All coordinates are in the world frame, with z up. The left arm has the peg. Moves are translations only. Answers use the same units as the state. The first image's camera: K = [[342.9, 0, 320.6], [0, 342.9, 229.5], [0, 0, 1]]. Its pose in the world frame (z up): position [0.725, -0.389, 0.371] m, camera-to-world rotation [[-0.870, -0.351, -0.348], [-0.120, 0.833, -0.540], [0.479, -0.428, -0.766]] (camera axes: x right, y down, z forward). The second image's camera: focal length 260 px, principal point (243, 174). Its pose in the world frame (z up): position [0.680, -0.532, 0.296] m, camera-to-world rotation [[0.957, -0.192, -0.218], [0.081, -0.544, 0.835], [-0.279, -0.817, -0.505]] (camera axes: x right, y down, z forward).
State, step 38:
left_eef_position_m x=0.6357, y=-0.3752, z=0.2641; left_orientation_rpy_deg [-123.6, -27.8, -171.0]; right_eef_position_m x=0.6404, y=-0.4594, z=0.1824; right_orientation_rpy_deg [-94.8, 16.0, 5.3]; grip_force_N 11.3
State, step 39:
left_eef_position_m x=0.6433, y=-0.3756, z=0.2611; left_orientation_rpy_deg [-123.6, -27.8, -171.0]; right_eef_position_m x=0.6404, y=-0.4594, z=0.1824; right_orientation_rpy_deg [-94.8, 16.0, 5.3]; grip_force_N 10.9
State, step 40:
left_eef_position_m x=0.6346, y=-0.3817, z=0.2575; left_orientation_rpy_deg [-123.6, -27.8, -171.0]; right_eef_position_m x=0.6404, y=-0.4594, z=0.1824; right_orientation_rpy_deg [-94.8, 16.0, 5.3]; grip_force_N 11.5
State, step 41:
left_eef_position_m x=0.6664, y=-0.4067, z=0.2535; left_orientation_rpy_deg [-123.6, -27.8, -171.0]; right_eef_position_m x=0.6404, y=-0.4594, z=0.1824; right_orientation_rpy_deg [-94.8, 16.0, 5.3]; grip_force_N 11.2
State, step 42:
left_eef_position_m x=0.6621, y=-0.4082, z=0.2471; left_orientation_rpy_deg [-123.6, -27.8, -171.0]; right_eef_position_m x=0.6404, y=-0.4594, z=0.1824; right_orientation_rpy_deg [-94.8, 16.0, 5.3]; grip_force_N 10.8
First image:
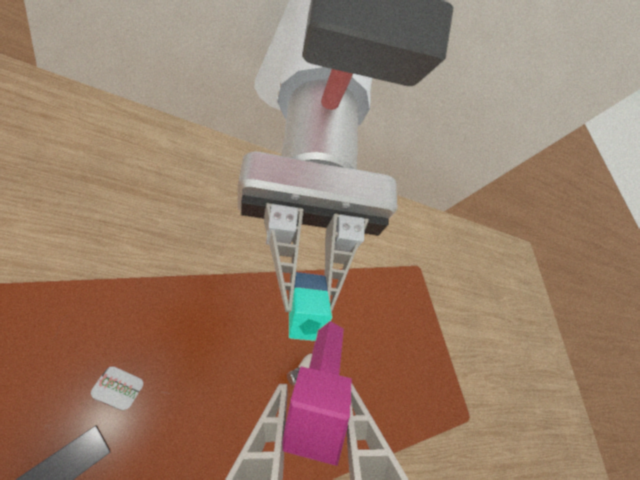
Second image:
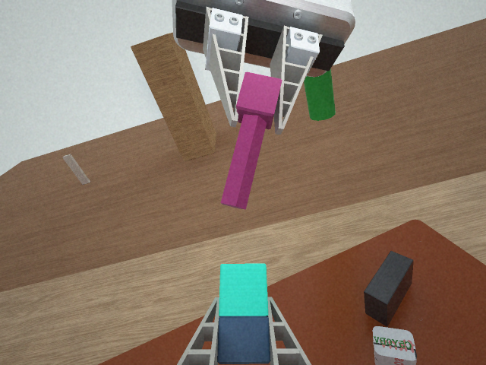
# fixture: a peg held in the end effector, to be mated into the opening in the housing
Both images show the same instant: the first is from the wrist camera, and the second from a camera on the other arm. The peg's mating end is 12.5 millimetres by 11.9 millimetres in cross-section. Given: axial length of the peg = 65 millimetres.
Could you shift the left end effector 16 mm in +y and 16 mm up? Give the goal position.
x=0.6621, y=-0.3922, z=0.2631
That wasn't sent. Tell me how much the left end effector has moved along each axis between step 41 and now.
x=-0.0043, y=-0.0015, z=-0.0064
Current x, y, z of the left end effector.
x=0.6621, y=-0.4082, z=0.2471
